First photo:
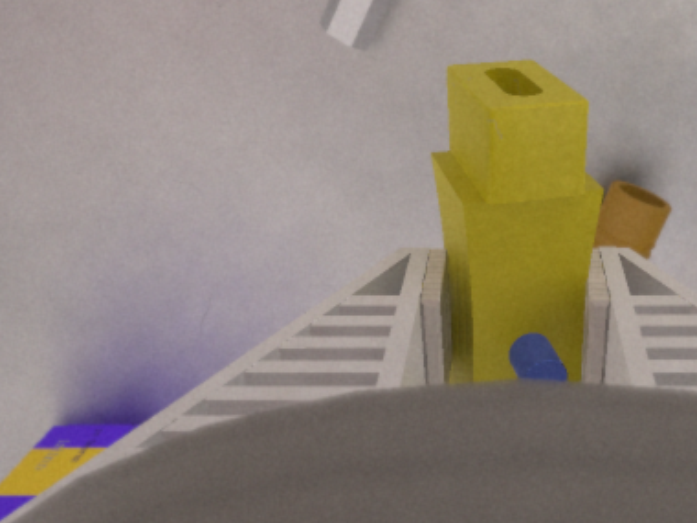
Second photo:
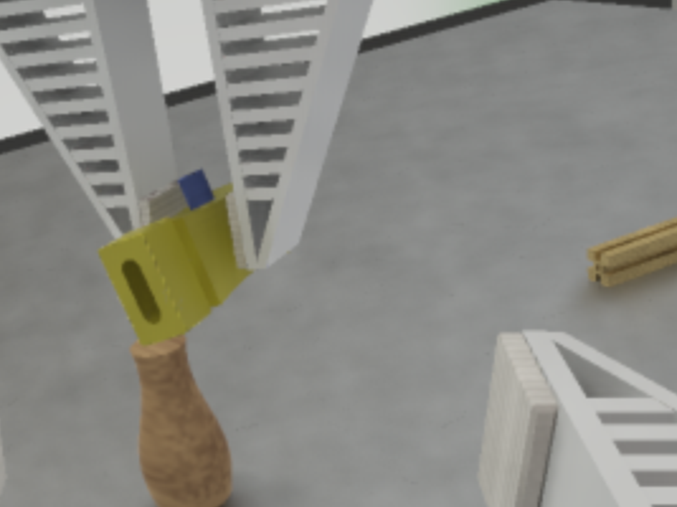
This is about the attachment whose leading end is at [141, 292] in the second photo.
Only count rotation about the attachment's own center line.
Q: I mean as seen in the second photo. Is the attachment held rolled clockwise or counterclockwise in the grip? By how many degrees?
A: 16.1° counterclockwise

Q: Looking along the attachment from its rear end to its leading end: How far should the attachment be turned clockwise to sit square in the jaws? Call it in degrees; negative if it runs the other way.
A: -16.1

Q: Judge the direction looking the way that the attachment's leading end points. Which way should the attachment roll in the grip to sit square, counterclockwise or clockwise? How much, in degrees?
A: 16.1° counterclockwise

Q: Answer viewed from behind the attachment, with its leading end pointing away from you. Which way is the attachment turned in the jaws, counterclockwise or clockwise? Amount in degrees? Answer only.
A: 16.1° clockwise
